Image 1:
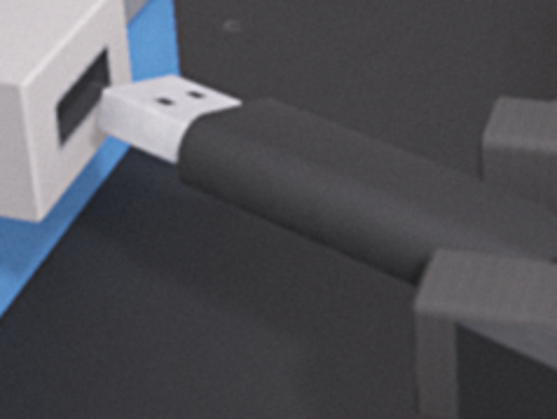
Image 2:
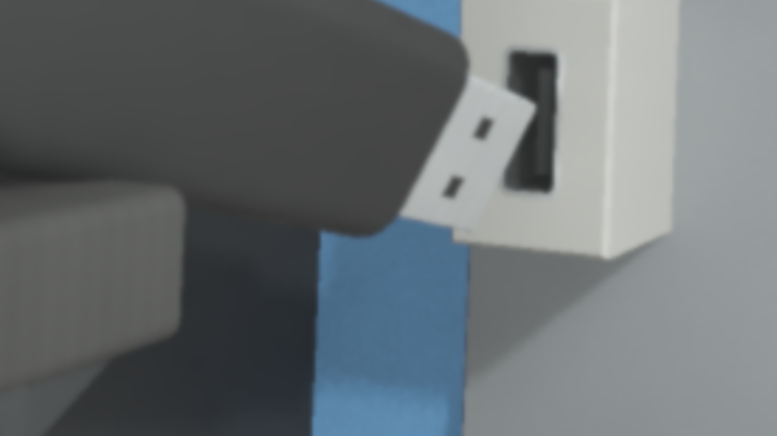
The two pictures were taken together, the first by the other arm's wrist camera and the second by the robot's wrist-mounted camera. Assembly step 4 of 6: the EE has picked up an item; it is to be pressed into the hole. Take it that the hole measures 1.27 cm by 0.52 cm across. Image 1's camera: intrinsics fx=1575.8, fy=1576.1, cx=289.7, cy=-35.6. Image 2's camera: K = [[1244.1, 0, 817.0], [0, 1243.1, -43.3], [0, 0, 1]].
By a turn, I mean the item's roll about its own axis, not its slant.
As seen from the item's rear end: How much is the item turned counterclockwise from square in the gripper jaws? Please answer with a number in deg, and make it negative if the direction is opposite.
-19

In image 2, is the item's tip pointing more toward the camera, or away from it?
away

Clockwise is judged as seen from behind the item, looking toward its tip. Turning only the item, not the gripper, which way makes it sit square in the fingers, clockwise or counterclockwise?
counterclockwise

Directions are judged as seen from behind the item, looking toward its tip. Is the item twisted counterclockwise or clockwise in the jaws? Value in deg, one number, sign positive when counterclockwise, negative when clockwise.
-19
